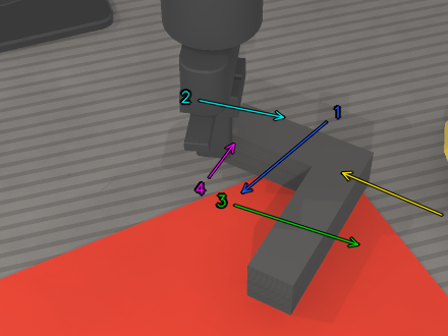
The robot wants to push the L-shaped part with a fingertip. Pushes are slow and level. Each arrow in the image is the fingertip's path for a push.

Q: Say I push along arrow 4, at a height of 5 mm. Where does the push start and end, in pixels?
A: From (209, 177) to (234, 144)

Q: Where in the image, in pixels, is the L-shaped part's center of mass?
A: (298, 194)

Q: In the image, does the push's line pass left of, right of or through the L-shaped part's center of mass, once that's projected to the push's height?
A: Left of it

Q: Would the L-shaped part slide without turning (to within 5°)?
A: No
